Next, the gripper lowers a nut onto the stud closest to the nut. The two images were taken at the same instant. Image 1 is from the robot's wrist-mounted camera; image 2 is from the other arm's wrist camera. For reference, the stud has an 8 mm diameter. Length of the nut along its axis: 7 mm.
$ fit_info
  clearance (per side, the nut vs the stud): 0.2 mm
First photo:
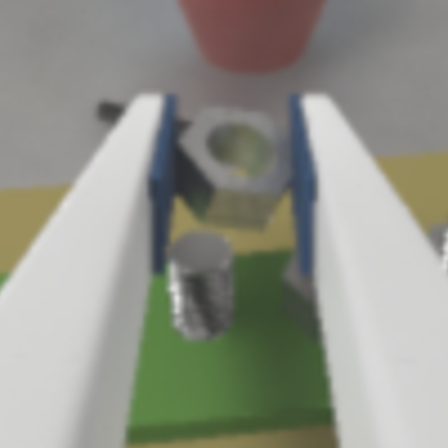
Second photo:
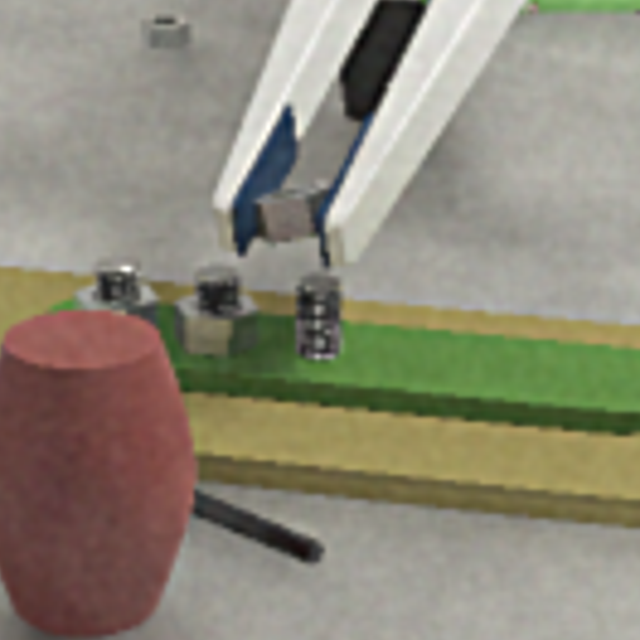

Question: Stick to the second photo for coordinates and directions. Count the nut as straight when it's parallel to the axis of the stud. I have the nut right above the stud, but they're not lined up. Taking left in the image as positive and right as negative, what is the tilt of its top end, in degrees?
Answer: 13.9°

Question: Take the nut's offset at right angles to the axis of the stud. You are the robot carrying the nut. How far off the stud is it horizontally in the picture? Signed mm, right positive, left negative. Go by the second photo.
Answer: -3 mm

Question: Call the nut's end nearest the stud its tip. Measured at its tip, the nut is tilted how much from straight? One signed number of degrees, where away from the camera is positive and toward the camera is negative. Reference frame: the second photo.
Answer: -9.5°

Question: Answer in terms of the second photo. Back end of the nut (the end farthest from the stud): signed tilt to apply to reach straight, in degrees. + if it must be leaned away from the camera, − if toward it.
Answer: -9.5°

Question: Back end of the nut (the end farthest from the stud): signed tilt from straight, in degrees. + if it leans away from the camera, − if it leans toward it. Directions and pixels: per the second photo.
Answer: 9.5°
